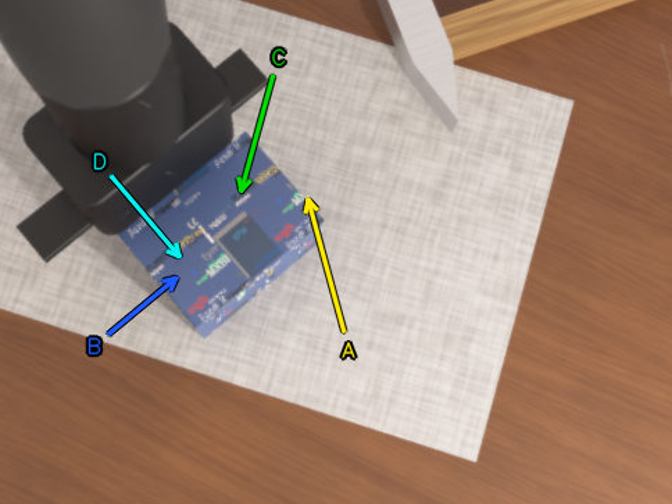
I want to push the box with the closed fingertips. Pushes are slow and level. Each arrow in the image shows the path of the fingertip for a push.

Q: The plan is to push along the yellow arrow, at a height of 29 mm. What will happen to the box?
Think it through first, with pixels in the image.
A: The push goes from (344, 331) to (308, 199).
In the image, it goes mostly up.
The center of mass is at (224, 238).
The push's line passes right of the center of mass.
Pushing up, right of the center of mass, turns it counterclockwise.
Answer: It slides, and turns counterclockwise by about 30° (seen from above).
